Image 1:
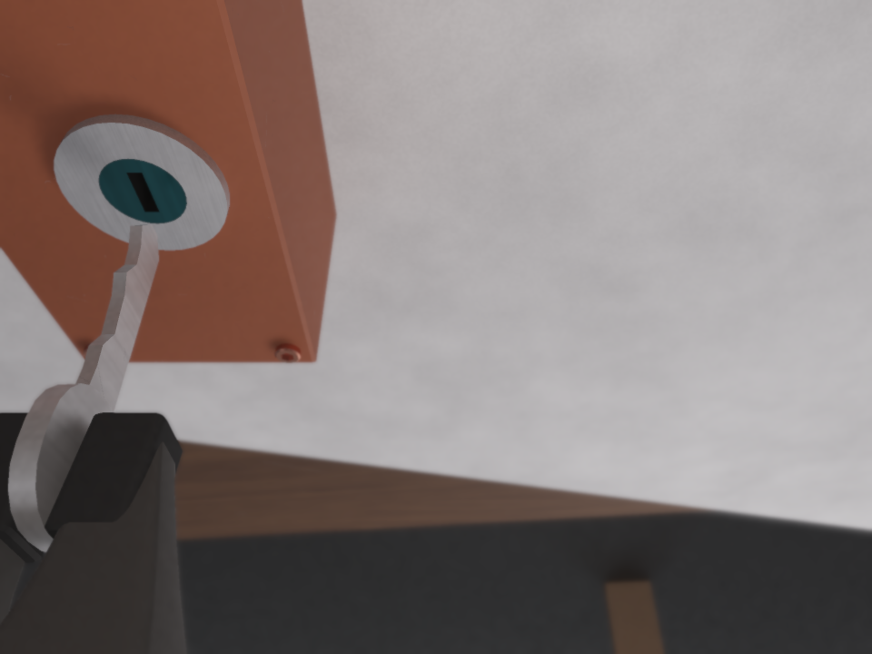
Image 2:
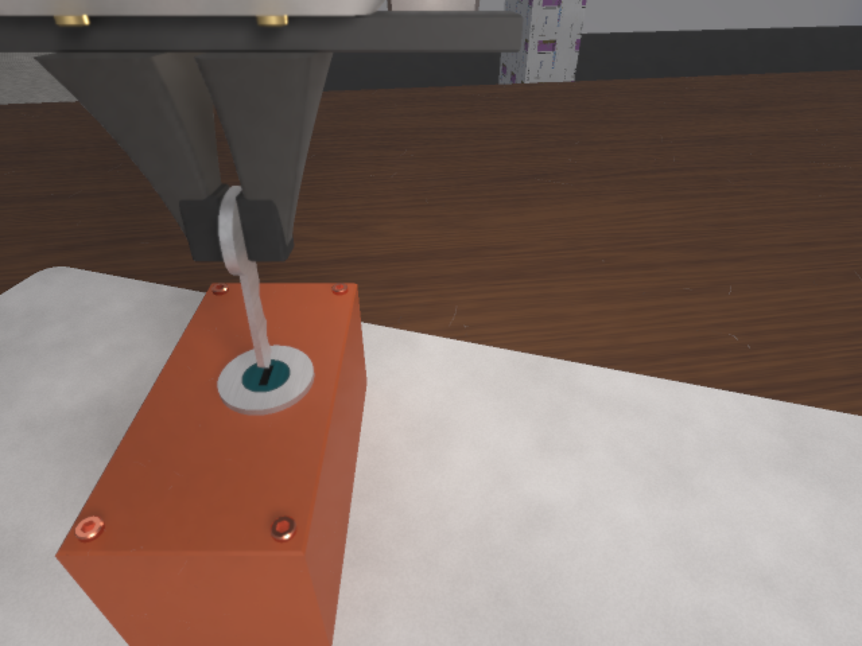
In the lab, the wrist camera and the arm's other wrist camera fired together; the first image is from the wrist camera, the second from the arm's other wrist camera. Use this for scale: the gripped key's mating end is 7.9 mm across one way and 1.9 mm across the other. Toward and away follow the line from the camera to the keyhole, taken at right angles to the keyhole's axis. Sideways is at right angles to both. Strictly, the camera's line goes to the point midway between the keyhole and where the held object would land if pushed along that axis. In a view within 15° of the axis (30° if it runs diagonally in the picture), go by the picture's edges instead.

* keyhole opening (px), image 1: x=143, y=192
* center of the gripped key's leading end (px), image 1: x=149, y=230
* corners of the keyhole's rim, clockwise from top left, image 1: x=126, y=172, x=142, y=172, x=159, y=212, x=145, y=212
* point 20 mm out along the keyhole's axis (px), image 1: x=105, y=282
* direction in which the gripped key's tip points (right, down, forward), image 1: [-0.05, -0.79, 0.61]
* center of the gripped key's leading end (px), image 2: x=266, y=365
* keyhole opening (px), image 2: x=266, y=375
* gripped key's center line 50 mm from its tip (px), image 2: x=235, y=199
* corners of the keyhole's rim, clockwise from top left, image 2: x=265, y=365, x=273, y=365, x=267, y=385, x=258, y=385
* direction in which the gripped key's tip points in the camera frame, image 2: [-0.05, 0.79, 0.61]
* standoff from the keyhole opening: 6 mm
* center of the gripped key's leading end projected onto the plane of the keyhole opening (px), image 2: x=270, y=381
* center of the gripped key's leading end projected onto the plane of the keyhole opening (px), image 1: x=159, y=203
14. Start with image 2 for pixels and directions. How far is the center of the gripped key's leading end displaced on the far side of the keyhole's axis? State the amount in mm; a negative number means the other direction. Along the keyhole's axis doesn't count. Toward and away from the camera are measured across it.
-3
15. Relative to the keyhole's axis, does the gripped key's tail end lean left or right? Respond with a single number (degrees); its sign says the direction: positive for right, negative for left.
+3
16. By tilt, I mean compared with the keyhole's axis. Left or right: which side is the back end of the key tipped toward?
Right
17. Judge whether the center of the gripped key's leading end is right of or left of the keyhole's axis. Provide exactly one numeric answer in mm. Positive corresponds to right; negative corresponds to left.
+1
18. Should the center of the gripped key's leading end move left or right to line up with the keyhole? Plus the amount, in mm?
left, 1 mm
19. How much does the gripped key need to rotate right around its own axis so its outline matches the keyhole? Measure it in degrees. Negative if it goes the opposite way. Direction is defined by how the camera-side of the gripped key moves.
0
